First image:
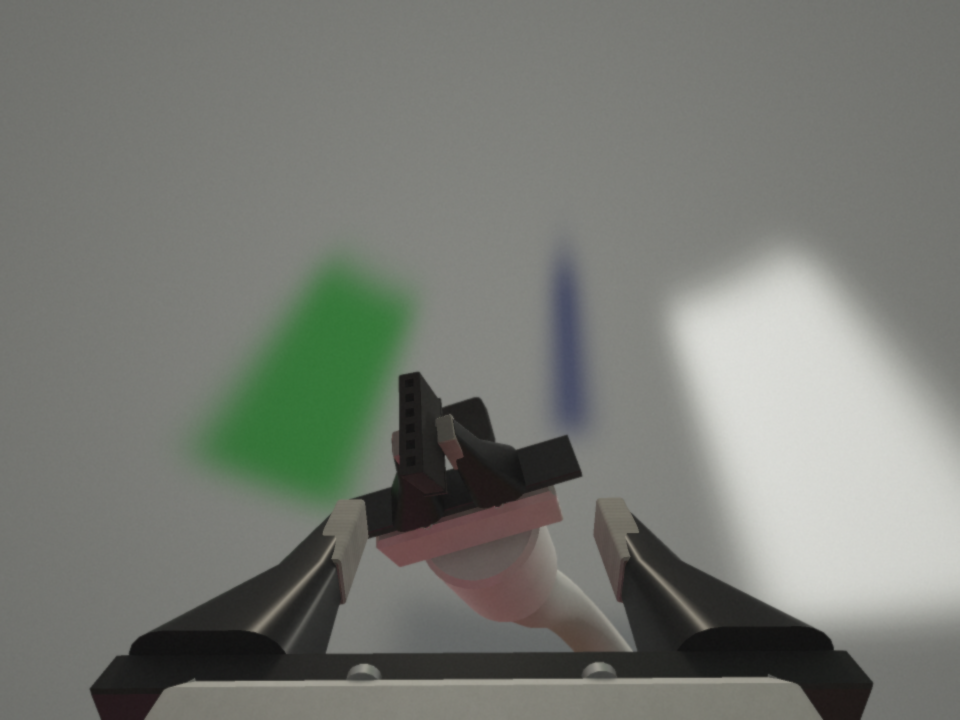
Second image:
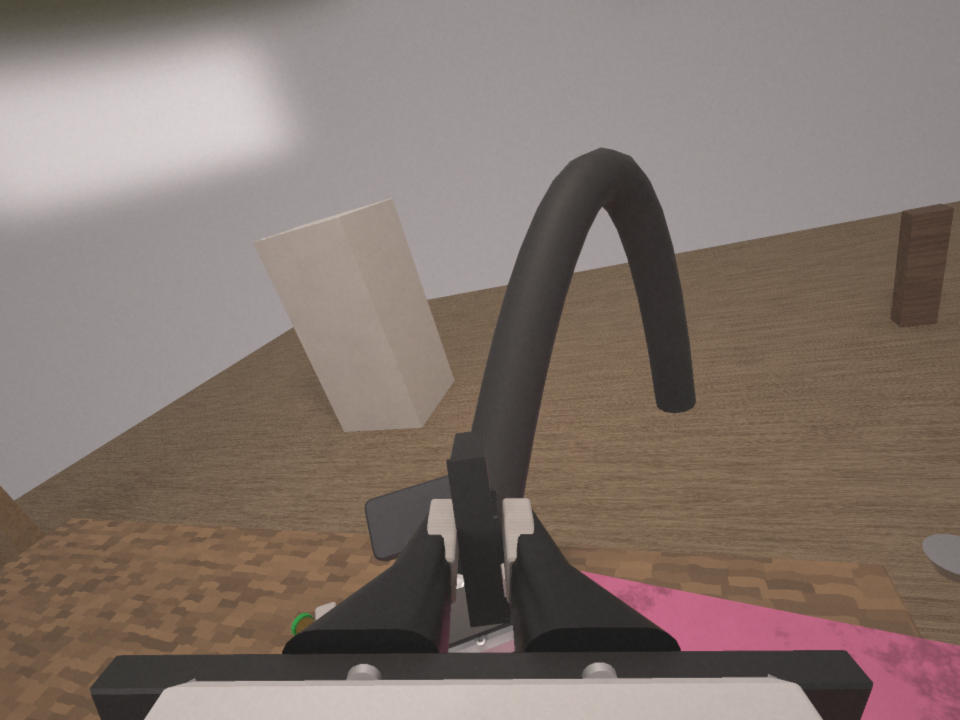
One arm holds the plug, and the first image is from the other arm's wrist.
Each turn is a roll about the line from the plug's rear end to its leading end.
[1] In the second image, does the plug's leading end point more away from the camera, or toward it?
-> Away

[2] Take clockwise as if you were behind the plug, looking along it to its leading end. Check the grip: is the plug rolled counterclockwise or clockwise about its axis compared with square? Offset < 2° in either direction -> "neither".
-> Counterclockwise

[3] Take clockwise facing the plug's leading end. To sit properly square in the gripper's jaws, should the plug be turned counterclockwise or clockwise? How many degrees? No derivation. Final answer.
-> Counterclockwise, 7°
